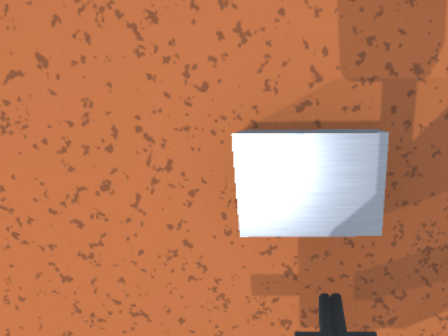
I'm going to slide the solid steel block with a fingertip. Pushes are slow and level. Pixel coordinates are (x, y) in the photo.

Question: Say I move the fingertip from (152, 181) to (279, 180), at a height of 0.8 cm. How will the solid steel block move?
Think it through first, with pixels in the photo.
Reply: In the photo, it goes mostly right.
The center of mass is at (310, 181).
The push's line passes through the center of mass.
Pushing right, through the center of mass, slides it with almost no turn.
Answer: It slides along with almost no turn.
